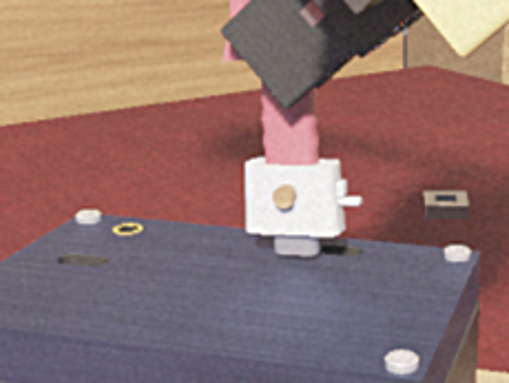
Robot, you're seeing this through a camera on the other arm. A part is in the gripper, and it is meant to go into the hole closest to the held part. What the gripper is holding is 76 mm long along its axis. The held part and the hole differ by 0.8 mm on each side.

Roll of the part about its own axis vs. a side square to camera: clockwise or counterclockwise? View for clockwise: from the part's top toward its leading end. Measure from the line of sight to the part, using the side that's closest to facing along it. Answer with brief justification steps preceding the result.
Across its leading end, its midline runs from (277, 251) to (317, 253)
Square to the camera, that would run from (275, 253) to (318, 251)
So it's rolled about 20° clockwise
=> clockwise
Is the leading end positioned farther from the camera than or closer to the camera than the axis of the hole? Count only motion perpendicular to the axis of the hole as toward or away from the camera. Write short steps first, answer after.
Leading end at (297, 252), hole at (338, 250)
Gap along the axis ≈ 2.1 mm
Pushed straight in, it lands at (297, 259)
Its miss has a component of 8.6 px closer to the camera
Scale that way ≈ 1.38 px/mm
Offset = 8.6 / 1.38 = 6.2 mm
=> closer
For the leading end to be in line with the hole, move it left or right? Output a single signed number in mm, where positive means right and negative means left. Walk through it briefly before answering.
Leading end at (297, 252), hole at (338, 250)
Gap along the axis ≈ 2.1 mm
Pushed straight in, it lands at (297, 259)
Its miss has a component of 41.0 px left
Scale that way ≈ 3.72 px/mm
Offset = 41.0 / 3.72 = 11.0 mm
=> 11.0
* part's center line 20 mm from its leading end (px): (293, 178)
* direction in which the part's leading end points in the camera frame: [0.02, 0.95, 0.30]
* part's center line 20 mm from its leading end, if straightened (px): (295, 180)
